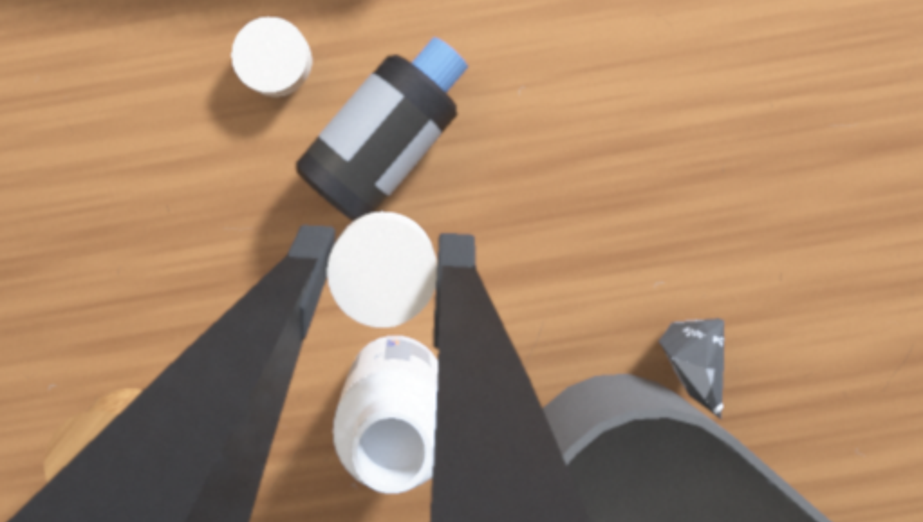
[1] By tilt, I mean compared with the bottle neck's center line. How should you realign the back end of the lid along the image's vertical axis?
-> Tilt it up
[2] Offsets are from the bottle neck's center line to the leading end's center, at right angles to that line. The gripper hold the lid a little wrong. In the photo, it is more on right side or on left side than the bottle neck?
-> Left side
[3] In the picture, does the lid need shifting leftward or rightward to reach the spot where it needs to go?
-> It needs shifting rightward.
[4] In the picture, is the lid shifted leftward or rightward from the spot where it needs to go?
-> It's shifted leftward.
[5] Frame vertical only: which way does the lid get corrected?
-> Toward the bottom
